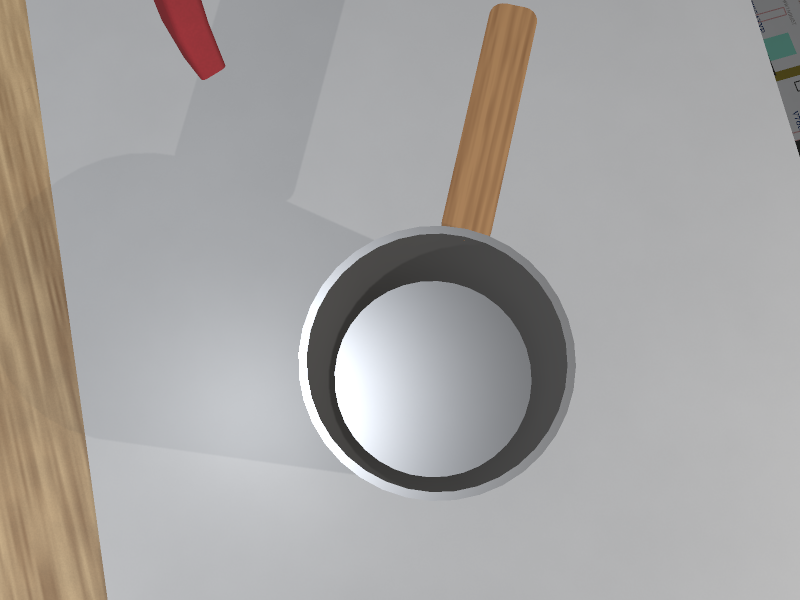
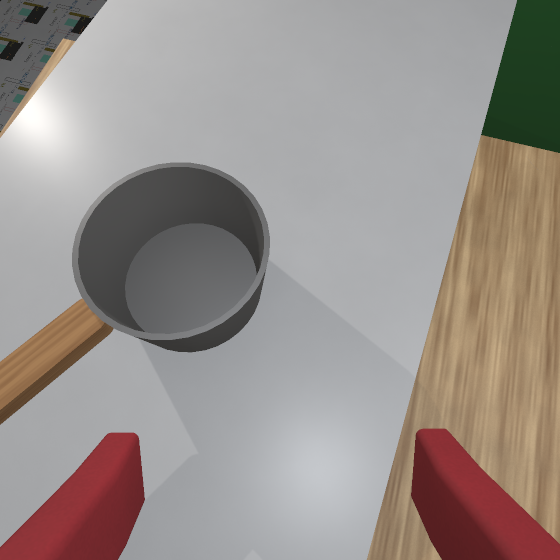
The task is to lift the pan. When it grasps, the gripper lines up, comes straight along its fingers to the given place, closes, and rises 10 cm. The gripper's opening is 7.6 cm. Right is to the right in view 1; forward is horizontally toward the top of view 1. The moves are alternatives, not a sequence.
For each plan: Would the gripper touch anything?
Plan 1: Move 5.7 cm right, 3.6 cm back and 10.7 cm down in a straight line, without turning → Yes
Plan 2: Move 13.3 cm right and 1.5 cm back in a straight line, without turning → No
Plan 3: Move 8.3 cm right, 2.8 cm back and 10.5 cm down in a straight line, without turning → Yes
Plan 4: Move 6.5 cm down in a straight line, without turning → No
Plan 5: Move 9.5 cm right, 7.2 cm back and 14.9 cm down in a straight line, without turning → Yes
